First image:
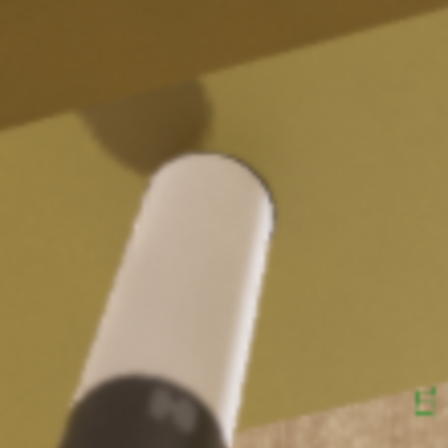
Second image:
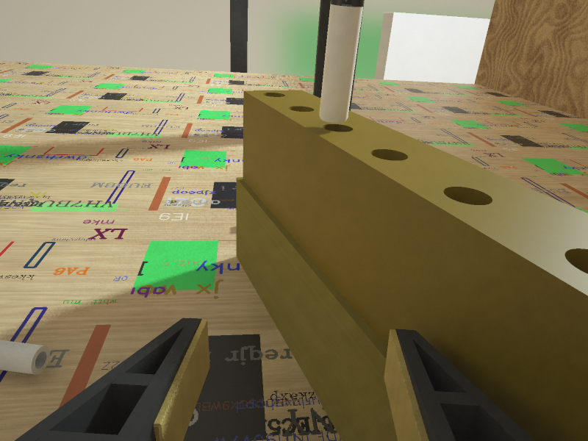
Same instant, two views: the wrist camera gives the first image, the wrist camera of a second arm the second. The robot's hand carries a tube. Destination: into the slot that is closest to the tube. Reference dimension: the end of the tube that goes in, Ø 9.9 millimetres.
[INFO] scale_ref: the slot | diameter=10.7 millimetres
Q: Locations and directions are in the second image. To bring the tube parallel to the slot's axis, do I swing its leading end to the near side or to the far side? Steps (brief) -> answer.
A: If it were straight, the tube would be seen about 77° from end-on
It's seen about 72° from end-on
Its back end leans 77 - 72 = 5° to the near side, so its leading end points to the far side
Answer: near side
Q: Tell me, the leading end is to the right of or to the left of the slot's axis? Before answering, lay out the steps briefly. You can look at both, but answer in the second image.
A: Leading end at (333, 118), slot at (337, 127)
Gap along the axis ≈ 3.1 mm
Pushed straight in, it lands at (332, 127)
Its miss has a component of 5.5 px left
Scale that way ≈ 2.88 px/mm
Offset = 5.5 / 2.88 = 1.9 mm
Answer: left
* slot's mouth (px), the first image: (208, 214)
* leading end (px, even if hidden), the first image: (208, 208)
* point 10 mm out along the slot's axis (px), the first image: (205, 271)
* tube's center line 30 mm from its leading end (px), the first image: (156, 404)
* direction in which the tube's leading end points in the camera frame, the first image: [0.18, -0.33, 0.93]
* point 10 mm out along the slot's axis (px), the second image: (340, 98)
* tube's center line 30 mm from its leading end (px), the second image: (344, 23)
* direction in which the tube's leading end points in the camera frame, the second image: [-0.07, 0.85, 0.52]
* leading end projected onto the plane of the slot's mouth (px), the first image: (209, 191)
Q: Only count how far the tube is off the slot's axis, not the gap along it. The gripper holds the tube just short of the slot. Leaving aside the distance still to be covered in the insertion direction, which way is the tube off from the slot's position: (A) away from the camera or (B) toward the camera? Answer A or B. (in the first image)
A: B
